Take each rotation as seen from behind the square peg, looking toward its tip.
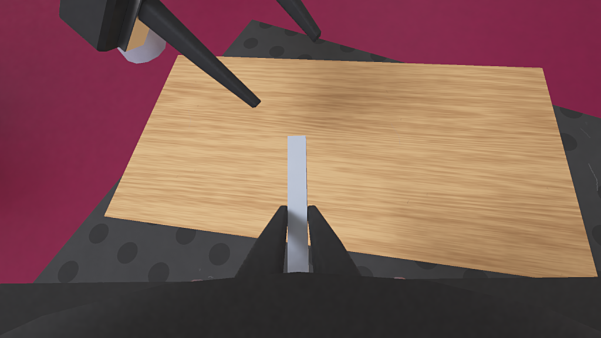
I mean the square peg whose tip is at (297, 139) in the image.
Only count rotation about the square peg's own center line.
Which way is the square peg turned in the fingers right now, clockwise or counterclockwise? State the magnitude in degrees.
counterclockwise, 4 deg
